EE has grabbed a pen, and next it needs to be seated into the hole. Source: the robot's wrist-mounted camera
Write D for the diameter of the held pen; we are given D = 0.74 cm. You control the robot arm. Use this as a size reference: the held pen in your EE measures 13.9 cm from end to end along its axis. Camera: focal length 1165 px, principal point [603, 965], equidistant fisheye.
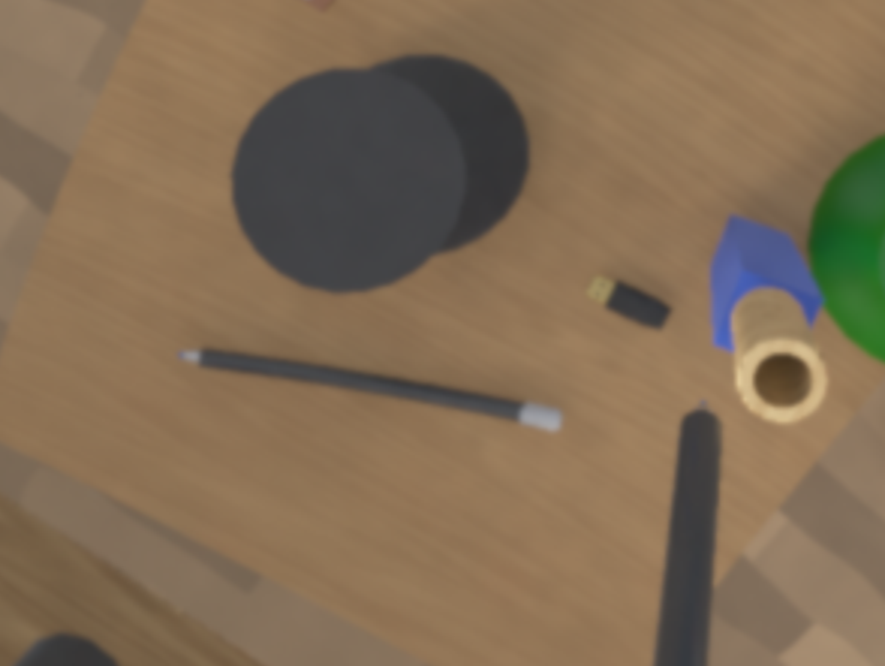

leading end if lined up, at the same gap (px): [789, 407]
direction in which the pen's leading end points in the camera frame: [0.10, -0.84, 0.53]
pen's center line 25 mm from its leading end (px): [696, 478]
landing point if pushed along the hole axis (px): [703, 375]
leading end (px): [703, 402]
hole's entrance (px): [782, 380]
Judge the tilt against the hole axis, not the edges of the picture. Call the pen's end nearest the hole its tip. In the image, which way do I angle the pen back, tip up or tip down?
Tip down
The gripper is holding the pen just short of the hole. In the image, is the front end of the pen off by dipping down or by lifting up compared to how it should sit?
up
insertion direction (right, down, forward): [0.07, -0.69, 0.72]
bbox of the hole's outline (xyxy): [752, 351, 813, 408]
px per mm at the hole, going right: 5.3
